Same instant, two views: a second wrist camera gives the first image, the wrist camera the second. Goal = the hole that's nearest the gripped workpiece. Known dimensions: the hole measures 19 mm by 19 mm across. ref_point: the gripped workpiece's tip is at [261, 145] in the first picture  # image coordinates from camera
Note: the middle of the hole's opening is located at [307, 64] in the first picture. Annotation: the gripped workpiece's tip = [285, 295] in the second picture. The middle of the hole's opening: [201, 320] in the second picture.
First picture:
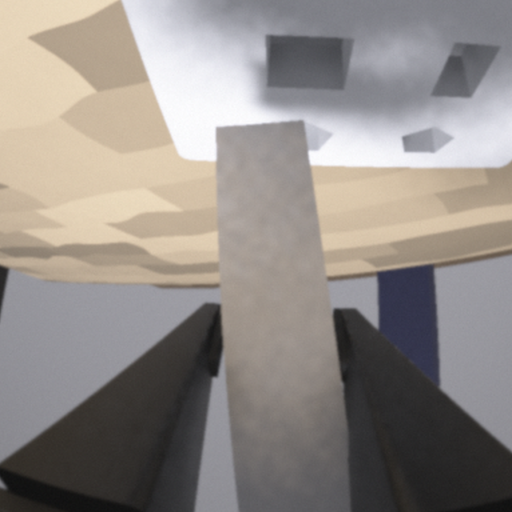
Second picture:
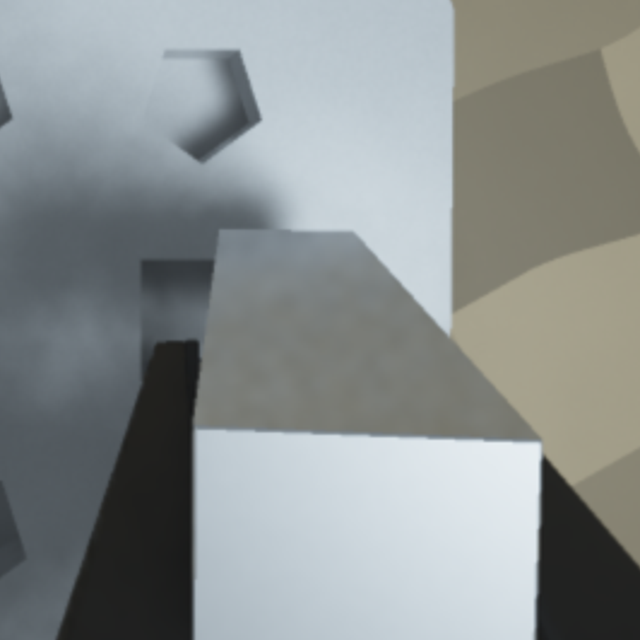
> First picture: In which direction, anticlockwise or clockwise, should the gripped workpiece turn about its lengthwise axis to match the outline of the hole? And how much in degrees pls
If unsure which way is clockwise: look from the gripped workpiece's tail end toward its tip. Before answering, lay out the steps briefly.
Across its tip, its midline runs from [220, 148] to [301, 142]
Matched to the hole, that would run from [220, 148] to [301, 142]
So it's rolled about 0°
Answer: 0°
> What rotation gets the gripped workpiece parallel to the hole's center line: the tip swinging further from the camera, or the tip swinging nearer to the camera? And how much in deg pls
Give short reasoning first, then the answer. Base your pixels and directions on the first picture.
If it were straight, the gripped workpiece would be seen about 62° from end-on
It's seen about 58° from end-on
Its tail end leans 62 - 58 = 4° nearer to the camera, so its tip points further from the camera
Answer: nearer, 4°
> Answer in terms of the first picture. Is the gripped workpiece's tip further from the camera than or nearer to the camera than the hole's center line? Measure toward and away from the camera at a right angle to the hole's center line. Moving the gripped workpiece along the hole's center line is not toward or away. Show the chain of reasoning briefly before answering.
Tip at [261, 145], hole at [307, 64]
Gap along the axis ≈ 18.0 mm
Pushed straight in, it lands at [265, 80]
Its miss has a component of 17.6 px further from the camera
Scale that way ≈ 2.61 px/mm
Offset = 17.6 / 2.61 = 6.7 mm
Answer: further
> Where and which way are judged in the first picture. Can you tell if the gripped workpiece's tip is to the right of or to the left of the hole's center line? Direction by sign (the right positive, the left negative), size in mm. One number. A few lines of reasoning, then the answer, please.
Tip at [261, 145], hole at [307, 64]
Gap along the axis ≈ 18.0 mm
Pushed straight in, it lands at [265, 80]
Its miss has a component of 41.2 px to the left
Scale that way ≈ 4.27 px/mm
Offset = 41.2 / 4.27 = 9.6 mm
Answer: -9.6
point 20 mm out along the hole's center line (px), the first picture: [307, 141]
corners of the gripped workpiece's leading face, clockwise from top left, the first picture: [215, 125], [303, 119], [300, 162], [224, 168]
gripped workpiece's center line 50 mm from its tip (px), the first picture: [283, 384]
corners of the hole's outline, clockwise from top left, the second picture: [140, 259], [262, 259], [262, 381], [140, 381]
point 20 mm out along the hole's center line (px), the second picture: [215, 346]
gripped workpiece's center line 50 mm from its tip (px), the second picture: [316, 418]
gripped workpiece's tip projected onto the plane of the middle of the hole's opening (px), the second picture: [264, 277]
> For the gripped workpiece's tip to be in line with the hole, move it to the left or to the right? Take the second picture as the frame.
left
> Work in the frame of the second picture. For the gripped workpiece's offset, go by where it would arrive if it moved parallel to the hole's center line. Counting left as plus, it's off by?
-9.7 mm
